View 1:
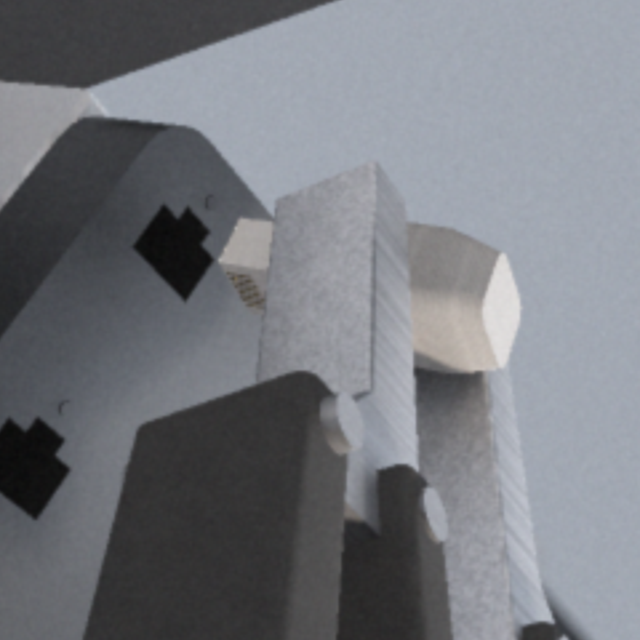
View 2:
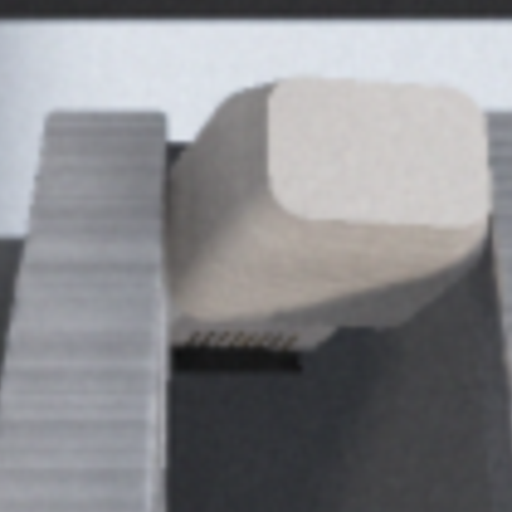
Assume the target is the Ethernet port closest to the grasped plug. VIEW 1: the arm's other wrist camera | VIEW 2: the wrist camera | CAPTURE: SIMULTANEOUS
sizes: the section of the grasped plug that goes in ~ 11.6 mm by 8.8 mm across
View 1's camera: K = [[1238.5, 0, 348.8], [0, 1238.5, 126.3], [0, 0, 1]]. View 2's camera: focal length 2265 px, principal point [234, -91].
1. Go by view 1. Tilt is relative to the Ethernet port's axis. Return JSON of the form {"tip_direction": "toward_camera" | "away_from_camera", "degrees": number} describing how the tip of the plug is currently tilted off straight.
{"tip_direction": "toward_camera", "degrees": 18}
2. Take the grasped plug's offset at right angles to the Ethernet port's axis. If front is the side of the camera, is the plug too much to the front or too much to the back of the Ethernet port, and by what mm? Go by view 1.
Too much to the back, 1.2 mm.
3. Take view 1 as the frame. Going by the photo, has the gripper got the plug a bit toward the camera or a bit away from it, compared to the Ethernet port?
A bit away from the camera, 1.2 mm.
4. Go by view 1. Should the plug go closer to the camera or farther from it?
Closer
